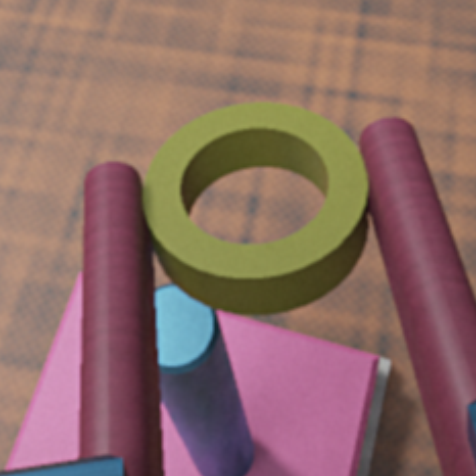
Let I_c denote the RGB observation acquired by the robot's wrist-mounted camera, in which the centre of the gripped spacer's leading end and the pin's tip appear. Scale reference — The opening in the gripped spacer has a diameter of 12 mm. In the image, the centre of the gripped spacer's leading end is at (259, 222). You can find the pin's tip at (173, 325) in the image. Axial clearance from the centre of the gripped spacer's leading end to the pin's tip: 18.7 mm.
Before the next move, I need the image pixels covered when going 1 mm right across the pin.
10.4

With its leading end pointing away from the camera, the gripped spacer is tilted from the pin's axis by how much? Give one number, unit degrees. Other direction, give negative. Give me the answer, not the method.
-16

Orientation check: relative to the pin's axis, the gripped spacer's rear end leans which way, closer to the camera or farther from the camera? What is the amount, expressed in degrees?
16 degrees farther

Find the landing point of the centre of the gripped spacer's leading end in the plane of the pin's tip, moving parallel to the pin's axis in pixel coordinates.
(270, 298)

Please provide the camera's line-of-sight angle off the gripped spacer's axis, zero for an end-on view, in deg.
39

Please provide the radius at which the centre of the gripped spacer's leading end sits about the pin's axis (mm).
9.7
